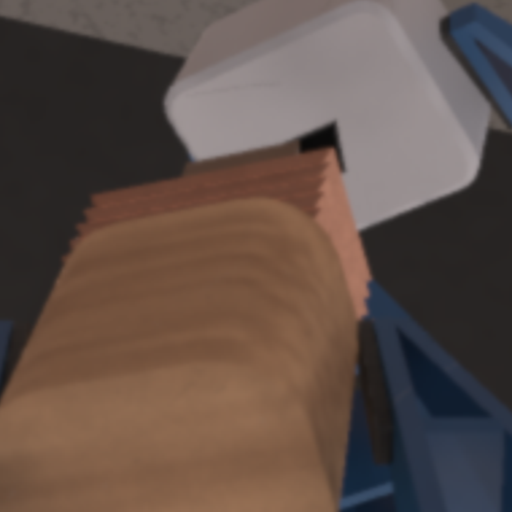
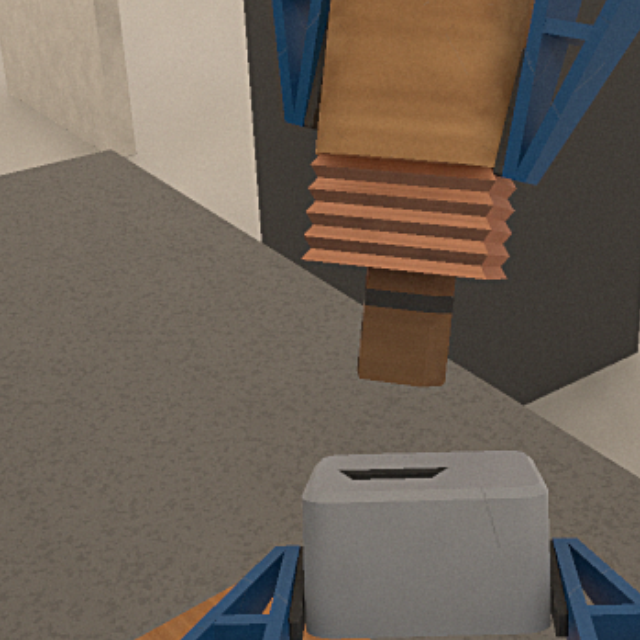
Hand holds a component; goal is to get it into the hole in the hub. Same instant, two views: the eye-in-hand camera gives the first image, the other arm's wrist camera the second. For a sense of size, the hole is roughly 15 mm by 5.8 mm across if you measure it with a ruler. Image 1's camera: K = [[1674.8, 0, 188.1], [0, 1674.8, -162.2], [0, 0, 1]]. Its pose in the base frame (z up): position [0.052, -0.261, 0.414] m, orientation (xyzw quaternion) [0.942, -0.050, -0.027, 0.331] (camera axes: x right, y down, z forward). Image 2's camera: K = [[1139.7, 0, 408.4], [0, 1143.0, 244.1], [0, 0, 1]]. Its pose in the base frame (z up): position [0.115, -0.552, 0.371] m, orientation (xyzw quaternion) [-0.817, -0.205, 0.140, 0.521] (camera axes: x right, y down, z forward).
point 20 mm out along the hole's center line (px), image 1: (260, 248)

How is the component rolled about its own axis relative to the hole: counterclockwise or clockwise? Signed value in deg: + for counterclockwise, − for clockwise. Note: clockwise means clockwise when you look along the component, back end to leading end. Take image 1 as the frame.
-15.1

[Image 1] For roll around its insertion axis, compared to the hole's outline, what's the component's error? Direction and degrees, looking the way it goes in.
Clockwise 15.1°
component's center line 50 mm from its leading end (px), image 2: (427, 58)
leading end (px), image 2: (395, 381)
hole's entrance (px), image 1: (295, 165)
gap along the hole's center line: 12.8 mm
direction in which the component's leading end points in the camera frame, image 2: [-0.10, 0.99, 0.00]

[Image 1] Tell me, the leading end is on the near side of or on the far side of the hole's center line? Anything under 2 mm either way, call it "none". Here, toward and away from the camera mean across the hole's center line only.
near side
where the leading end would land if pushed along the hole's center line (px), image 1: (272, 121)
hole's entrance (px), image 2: (392, 473)

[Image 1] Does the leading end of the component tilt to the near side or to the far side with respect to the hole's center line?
far side

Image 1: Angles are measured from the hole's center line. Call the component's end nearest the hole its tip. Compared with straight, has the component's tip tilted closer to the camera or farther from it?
Farther from the camera.

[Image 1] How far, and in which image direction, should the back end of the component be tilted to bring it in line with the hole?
4.1° to the left

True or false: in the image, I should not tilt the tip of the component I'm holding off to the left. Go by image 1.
True
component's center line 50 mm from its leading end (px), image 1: (182, 402)
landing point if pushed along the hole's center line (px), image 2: (397, 464)
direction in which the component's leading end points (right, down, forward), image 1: [0.16, -0.25, 0.95]
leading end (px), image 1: (249, 170)
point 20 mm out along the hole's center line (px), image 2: (389, 338)
